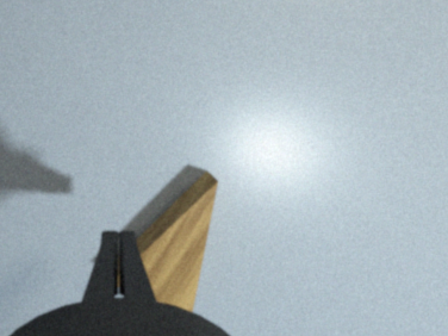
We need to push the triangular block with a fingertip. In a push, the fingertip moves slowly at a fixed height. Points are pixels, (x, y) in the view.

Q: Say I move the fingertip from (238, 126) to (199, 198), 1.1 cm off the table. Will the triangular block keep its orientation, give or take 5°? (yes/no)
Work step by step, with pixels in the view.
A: In the view, it goes mostly down.
The center of mass is at (169, 253).
The push's line passes through the center of mass.
Pushing down, through the center of mass, slides it with almost no turn.
Answer: yes
